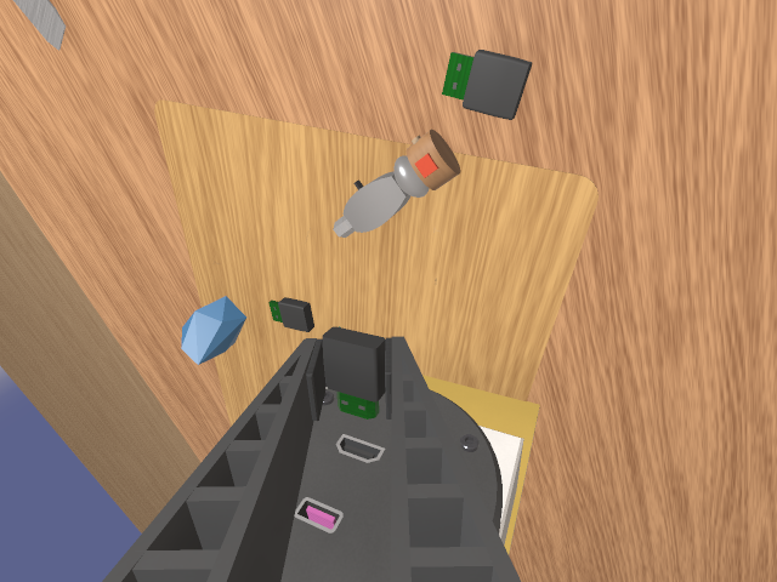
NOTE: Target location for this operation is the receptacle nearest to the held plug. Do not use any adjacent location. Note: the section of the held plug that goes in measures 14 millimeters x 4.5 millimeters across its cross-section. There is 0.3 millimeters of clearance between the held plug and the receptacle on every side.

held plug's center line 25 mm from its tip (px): (353, 345)
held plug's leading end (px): (356, 411)
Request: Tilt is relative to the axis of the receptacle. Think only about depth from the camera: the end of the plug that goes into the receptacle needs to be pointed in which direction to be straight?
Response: Away from the camera
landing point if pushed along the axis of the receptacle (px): (362, 444)
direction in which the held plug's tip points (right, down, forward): [0.01, 0.92, 0.40]
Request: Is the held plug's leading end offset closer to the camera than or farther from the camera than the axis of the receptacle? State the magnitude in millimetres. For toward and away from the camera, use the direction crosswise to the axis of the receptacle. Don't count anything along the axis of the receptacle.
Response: farther, 1.7 mm
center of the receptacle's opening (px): (358, 449)
